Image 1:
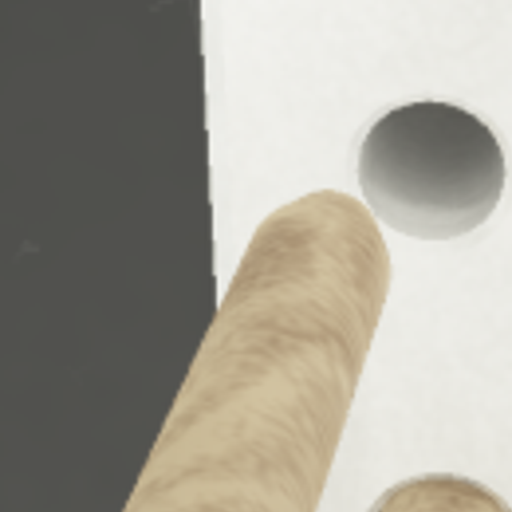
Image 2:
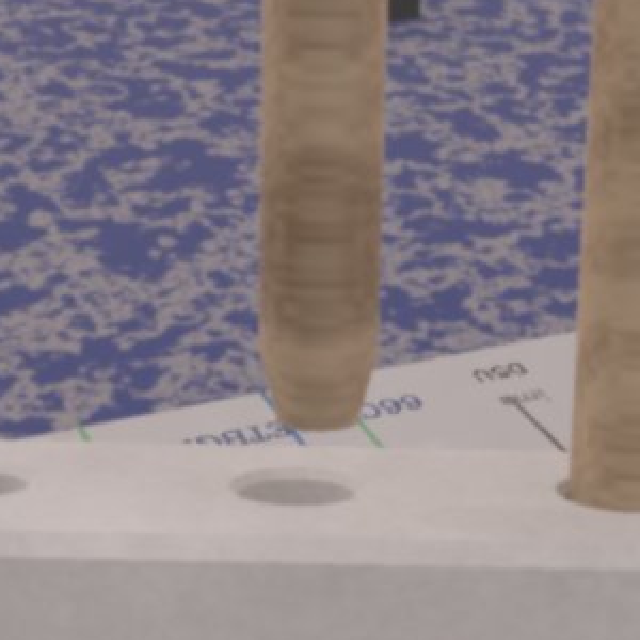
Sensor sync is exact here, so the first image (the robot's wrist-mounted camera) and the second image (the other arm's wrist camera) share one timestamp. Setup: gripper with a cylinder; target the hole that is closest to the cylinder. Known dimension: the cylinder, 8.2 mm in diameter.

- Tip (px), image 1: (330, 236)
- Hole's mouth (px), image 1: (430, 175)
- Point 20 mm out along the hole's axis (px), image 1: (403, 303)
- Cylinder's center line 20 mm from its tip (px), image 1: (275, 375)
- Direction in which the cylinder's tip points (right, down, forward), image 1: [0.20, -0.27, 0.94]
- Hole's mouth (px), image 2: (297, 485)
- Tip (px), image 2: (317, 419)
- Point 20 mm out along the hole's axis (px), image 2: (301, 213)
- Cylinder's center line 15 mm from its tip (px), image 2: (321, 204)
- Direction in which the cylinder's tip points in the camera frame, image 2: [-0.02, 0.97, 0.24]
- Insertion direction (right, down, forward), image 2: [-0.02, 0.98, 0.20]
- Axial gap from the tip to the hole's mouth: 6.3 mm
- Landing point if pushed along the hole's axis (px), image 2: (315, 507)
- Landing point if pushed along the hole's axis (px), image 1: (341, 198)
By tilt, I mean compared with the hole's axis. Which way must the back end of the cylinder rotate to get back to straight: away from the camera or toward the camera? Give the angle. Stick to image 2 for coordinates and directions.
Away from the camera, 2°
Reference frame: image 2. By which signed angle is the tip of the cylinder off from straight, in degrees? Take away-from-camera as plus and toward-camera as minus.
+2°
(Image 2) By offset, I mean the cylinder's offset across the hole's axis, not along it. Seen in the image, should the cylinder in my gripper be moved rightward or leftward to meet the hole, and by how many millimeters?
Leftward, 1.4 mm
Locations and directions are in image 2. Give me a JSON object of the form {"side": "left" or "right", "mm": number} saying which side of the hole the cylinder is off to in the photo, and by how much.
{"side": "right", "mm": 1.4}
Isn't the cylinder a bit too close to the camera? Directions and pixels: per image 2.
Yes
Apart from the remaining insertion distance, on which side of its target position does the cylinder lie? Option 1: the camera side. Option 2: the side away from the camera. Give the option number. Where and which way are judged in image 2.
1
